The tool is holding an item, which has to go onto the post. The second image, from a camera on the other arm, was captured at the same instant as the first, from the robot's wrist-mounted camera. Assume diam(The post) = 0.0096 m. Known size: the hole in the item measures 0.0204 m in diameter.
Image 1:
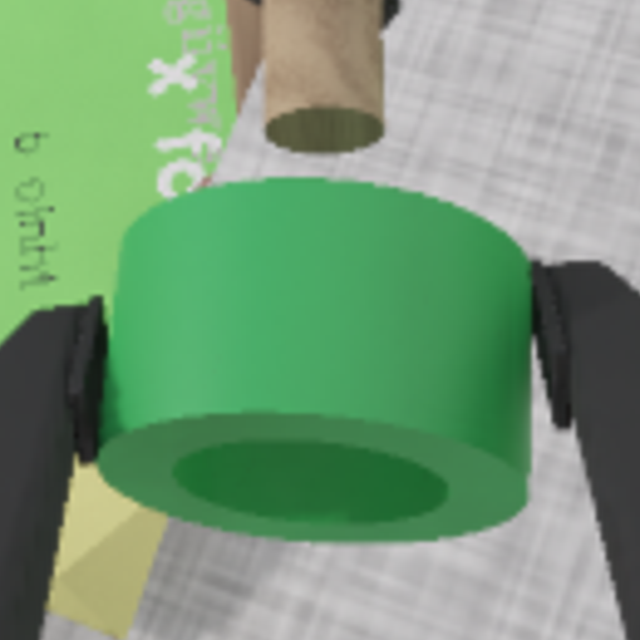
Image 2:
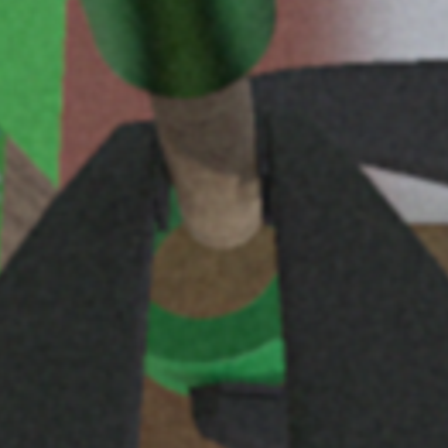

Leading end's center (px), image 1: [323, 265]
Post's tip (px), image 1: [324, 131]
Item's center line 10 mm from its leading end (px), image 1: [316, 387]
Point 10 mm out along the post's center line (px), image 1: [326, 250]
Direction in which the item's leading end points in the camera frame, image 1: [0.10, -0.89, 0.45]
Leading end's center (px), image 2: [203, 237]
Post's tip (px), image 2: [222, 208]
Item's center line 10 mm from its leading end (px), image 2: [214, 263]
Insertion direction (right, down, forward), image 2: [-0.11, -0.45, -0.89]
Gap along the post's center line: 0.0101 m
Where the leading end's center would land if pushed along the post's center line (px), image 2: [197, 213]
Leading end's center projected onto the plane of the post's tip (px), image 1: [321, 146]

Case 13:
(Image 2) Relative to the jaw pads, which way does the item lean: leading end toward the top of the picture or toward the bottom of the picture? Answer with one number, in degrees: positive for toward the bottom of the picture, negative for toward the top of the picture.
-7.3

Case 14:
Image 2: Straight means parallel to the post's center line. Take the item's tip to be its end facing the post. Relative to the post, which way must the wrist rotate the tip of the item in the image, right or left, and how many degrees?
Right, 3.0 degrees

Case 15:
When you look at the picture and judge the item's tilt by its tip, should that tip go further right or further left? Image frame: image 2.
The tip should go further right.

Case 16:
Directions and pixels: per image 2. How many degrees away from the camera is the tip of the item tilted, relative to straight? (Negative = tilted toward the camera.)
4.5°

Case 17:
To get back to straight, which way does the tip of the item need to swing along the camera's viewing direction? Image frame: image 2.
Toward the camera

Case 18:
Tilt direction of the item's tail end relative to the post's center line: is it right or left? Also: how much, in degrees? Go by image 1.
4.1° left

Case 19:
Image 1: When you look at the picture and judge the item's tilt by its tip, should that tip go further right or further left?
The tip should go further left.
